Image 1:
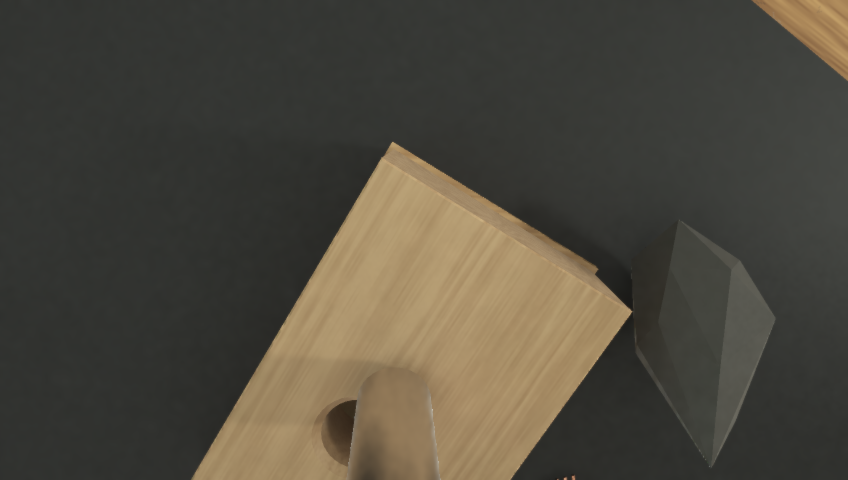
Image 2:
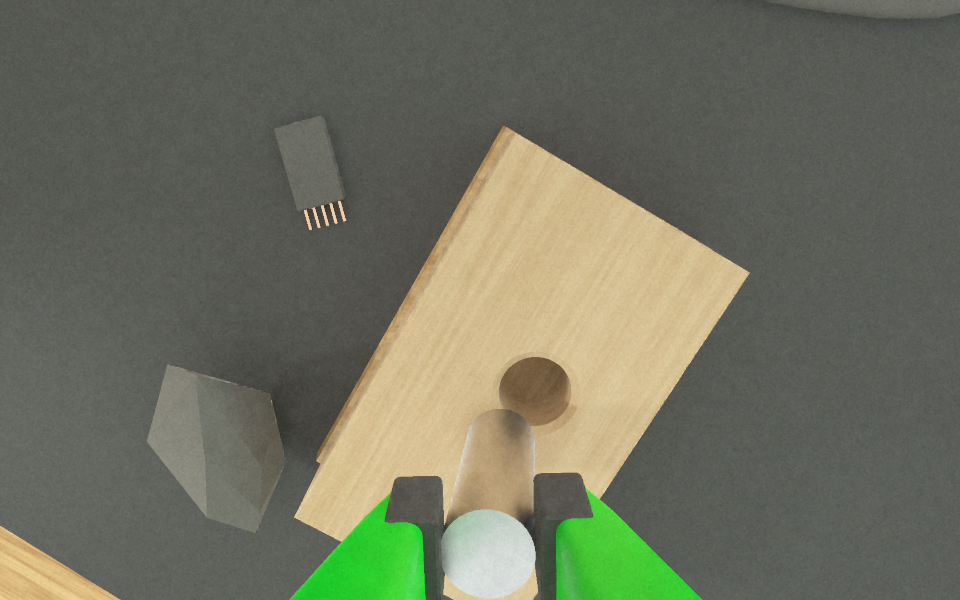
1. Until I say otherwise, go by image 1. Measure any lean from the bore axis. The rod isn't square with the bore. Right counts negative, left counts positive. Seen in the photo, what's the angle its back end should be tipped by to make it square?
4°
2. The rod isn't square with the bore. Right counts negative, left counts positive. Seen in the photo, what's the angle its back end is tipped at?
-4°
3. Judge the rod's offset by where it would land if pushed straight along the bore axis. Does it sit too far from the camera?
No.
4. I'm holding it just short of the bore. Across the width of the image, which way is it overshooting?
To the right.
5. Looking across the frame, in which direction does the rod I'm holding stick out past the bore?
To the right.
